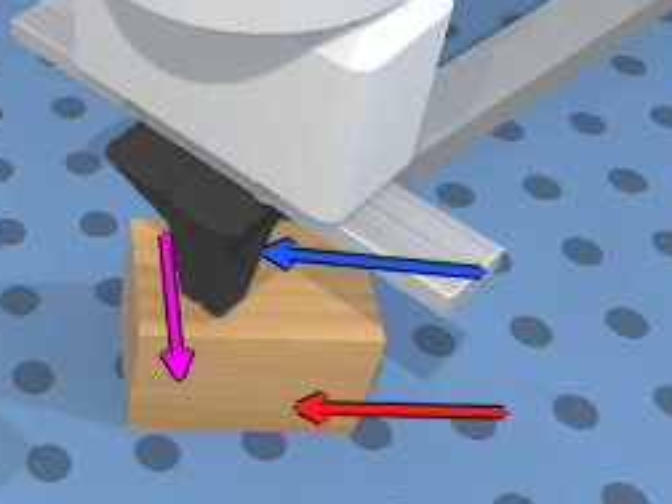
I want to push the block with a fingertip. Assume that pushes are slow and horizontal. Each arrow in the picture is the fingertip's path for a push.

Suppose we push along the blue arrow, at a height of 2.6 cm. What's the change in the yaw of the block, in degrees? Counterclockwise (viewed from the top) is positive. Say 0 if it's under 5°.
33
